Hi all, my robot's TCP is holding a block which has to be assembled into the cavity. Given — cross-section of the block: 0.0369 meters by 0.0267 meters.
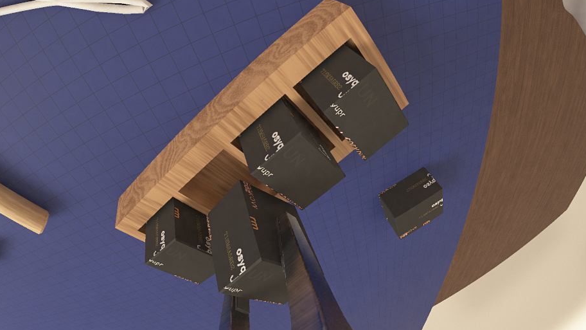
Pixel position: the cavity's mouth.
(231, 191)
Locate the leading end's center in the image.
(251, 209)
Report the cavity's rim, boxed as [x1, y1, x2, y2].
[177, 148, 281, 225]
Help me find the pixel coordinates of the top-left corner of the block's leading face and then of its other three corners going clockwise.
(239, 179), (292, 205), (261, 234), (208, 213)
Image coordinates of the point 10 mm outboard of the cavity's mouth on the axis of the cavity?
(234, 205)
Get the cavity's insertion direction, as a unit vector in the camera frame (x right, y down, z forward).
[-0.26, -0.60, 0.76]
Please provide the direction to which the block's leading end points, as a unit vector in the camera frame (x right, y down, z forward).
[-0.26, -0.60, 0.76]
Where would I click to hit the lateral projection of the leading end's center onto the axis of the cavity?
(235, 207)
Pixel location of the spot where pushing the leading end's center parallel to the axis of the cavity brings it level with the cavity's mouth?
(246, 193)
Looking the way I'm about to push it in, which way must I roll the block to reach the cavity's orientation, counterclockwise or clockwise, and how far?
Clockwise, 8°.
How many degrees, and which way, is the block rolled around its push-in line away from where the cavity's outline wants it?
8° counterclockwise.
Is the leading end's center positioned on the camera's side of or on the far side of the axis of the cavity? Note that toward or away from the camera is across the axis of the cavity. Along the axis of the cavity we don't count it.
Far side
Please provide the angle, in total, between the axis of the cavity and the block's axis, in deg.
0°
